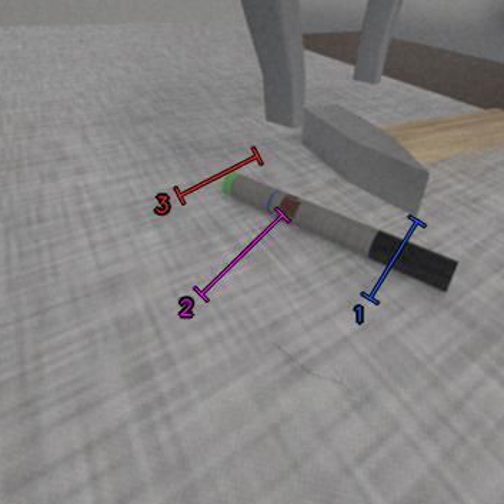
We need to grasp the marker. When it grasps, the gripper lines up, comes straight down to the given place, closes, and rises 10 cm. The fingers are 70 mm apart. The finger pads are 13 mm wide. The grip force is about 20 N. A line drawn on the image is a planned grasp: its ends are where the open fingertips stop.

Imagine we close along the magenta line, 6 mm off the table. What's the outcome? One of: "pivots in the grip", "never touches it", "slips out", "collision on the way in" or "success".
collision on the way in
